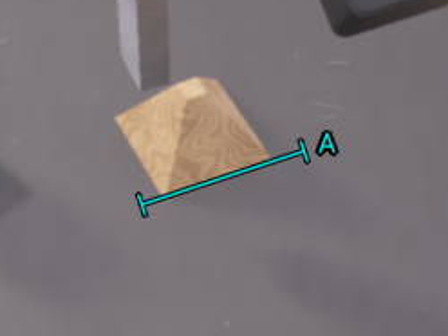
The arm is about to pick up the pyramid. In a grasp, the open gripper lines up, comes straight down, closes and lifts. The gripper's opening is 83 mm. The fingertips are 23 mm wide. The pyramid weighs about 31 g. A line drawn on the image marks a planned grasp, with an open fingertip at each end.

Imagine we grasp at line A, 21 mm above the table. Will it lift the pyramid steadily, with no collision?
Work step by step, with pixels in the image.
Open fingertips: (141, 204) and (304, 151)
Way in: clear.
Between the pads: nothing. They close 16 mm to the side of it.
Answer: No
